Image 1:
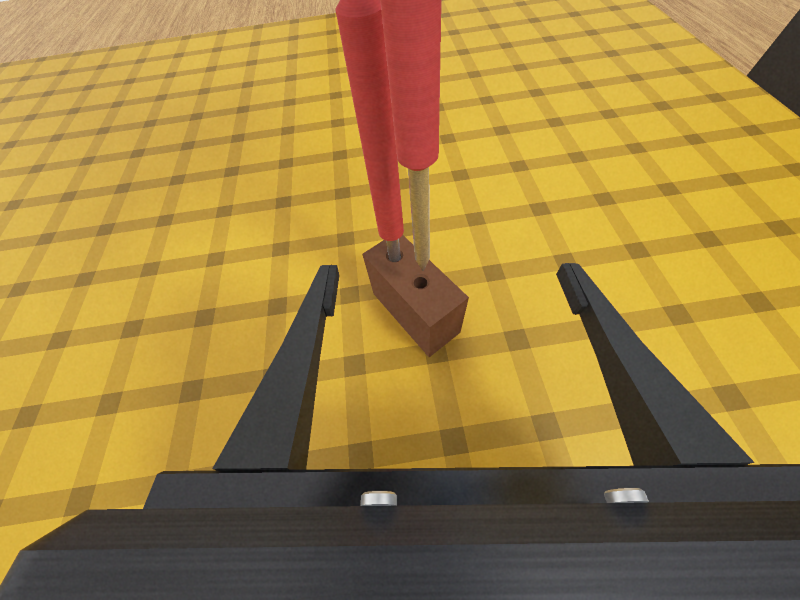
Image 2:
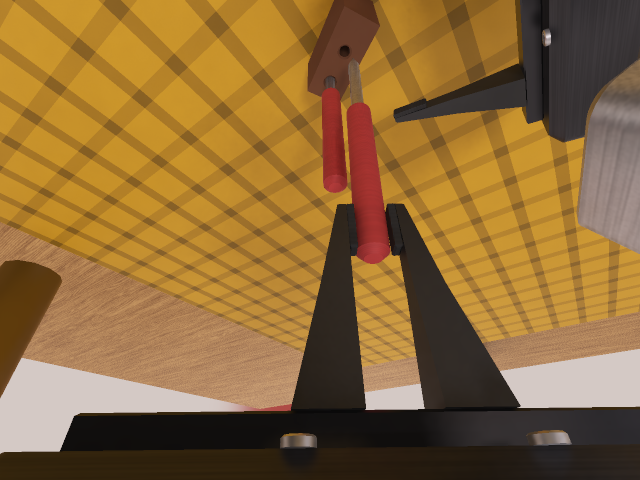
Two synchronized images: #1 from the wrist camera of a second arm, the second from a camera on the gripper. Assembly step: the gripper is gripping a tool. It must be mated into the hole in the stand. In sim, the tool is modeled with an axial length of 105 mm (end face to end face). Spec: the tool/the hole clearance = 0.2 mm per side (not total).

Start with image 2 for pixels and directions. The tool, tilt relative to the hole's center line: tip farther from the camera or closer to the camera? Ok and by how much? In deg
1.4° closer
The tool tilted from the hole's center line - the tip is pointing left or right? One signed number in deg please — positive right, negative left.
1.3
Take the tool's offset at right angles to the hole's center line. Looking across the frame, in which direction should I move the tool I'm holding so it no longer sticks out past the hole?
To the left.
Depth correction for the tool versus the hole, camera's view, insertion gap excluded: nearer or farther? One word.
farther
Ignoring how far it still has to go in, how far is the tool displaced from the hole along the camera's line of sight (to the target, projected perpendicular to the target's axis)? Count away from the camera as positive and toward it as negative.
-1.8 mm
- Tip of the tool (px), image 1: (422, 270)
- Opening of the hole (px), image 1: (420, 281)
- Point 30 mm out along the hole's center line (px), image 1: (419, 225)
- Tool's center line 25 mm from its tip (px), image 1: (420, 213)
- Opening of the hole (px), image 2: (344, 52)
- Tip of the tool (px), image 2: (352, 58)
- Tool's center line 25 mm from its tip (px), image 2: (355, 89)
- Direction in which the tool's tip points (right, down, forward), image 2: [0.01, -0.81, 0.58]
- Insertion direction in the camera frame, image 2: [-0.01, -0.79, 0.61]
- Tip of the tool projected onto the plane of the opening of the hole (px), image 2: (351, 46)
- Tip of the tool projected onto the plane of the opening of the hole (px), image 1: (423, 289)
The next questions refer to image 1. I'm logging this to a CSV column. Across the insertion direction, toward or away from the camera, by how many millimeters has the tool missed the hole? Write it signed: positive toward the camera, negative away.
3.5
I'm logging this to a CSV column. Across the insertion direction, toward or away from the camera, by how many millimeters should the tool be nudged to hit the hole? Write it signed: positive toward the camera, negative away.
-3.5
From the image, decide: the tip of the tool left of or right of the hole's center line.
Right
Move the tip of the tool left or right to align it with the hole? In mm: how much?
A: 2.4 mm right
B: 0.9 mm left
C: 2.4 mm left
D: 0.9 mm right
B
